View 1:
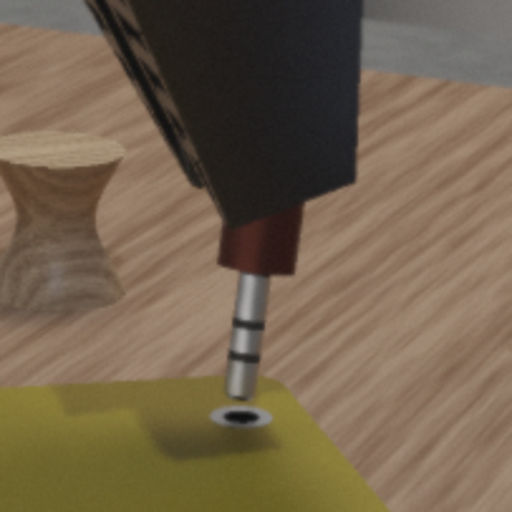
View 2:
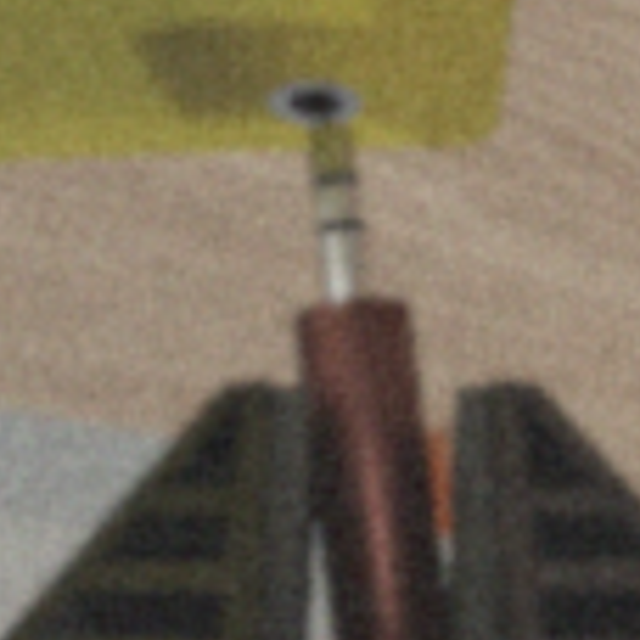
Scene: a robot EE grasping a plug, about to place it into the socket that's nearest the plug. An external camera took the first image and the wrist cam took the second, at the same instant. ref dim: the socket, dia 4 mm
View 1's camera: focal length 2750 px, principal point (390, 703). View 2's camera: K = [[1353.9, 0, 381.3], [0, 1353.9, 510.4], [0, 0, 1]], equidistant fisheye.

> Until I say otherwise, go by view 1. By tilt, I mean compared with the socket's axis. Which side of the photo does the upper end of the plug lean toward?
The right.

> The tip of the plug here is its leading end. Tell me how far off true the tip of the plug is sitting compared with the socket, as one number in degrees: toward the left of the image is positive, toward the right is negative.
6°

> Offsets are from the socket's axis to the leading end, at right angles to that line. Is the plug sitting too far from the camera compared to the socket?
Yes

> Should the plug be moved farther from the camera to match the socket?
No

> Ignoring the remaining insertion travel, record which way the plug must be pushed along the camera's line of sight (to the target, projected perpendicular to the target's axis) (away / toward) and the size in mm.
Toward, 1 mm

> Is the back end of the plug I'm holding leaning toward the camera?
No.
